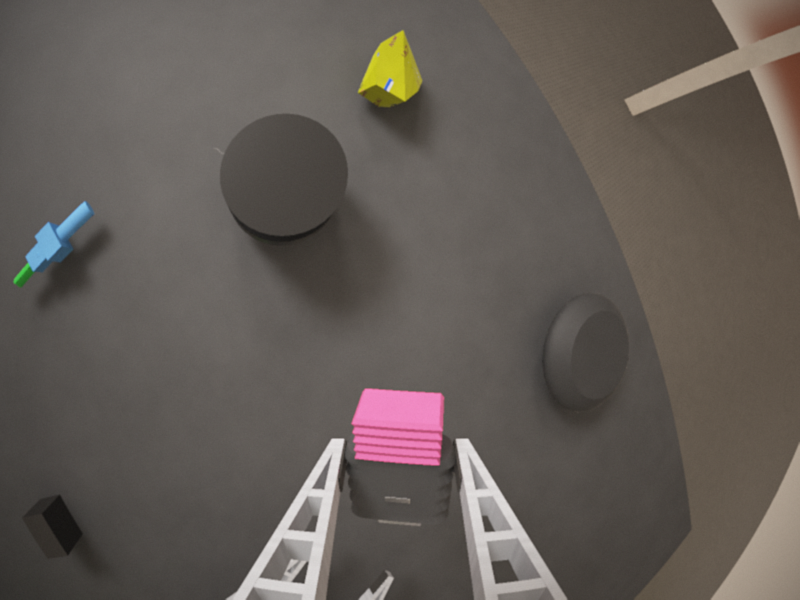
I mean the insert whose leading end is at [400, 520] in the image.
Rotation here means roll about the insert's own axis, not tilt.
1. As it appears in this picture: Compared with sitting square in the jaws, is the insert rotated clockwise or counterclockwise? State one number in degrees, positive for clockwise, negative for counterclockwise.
7
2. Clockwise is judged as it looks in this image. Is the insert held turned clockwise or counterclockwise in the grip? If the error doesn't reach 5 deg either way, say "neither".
clockwise
